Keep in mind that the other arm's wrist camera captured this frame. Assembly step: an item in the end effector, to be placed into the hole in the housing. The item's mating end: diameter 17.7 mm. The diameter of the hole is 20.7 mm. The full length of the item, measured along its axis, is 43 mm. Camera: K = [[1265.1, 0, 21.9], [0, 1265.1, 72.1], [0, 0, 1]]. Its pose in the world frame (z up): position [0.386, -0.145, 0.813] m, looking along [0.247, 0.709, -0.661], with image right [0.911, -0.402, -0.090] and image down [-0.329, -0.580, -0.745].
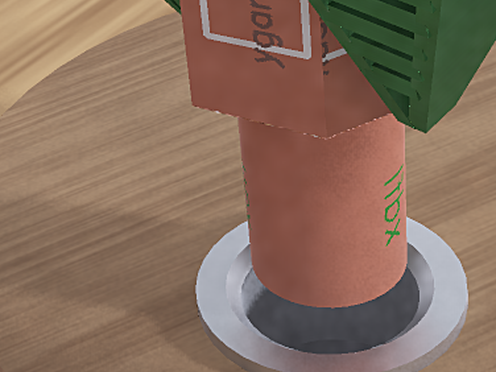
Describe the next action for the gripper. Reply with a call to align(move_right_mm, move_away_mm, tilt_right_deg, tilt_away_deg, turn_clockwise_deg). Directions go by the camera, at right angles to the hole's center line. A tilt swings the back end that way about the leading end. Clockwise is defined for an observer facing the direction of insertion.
align(-0.2, -0.2, 0, 0, 0)
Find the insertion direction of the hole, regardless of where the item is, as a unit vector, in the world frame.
[0.00, -0.21, -0.98]
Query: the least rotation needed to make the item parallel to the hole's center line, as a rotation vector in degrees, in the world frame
[0, 0, 0]
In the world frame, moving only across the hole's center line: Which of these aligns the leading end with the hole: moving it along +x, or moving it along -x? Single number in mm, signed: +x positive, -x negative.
-0.3
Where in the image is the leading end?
(328, 256)
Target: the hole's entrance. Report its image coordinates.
(327, 282)
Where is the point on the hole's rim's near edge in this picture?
(331, 343)
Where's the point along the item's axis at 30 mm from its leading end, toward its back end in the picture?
(315, 33)
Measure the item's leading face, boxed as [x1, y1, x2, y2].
[251, 210, 406, 307]
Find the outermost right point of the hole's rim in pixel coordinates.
(418, 280)
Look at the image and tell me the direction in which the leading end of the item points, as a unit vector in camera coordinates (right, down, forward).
[0.17, 0.85, 0.50]
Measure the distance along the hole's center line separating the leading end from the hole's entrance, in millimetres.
3.8 mm
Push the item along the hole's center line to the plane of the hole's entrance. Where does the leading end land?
(329, 281)
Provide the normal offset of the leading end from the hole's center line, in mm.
0.3 mm
